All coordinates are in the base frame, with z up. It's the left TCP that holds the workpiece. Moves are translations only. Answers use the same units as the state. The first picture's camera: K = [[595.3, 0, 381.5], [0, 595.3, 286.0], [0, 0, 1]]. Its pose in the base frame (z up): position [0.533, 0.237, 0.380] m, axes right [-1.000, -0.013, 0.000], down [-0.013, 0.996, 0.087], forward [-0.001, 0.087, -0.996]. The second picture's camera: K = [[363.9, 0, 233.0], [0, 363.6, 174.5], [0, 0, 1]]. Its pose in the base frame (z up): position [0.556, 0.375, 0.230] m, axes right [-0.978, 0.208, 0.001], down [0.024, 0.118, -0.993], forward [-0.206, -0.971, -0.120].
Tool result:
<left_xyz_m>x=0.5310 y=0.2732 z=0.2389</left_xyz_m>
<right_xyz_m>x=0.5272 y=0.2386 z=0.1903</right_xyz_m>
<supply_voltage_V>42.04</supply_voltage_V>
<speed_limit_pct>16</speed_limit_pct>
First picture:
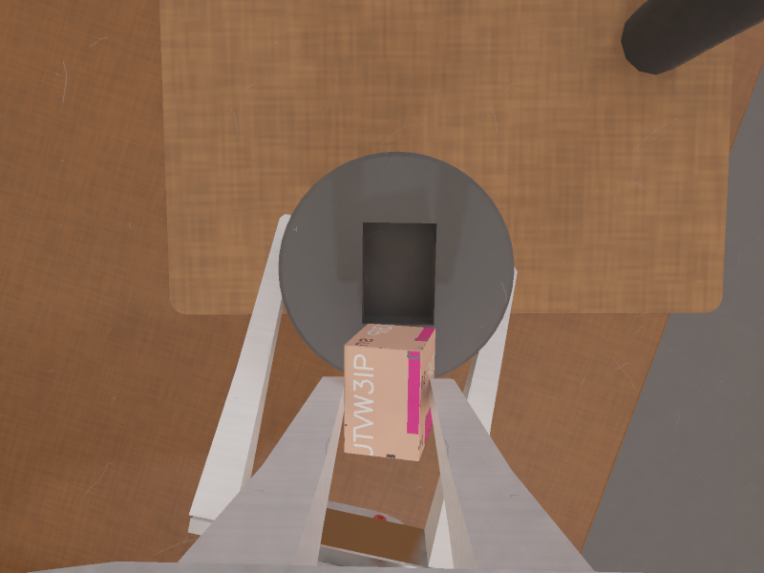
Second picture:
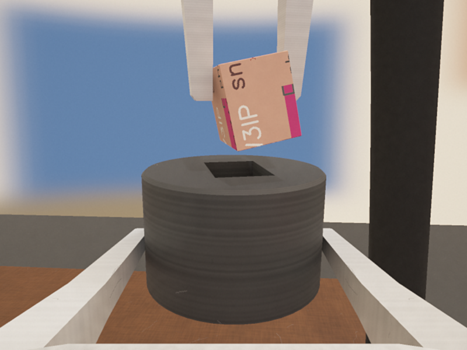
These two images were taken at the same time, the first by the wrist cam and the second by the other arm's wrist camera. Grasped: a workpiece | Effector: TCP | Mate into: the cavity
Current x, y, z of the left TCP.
x=0.5310 y=0.2732 z=0.2389
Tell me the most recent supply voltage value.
42.04 V
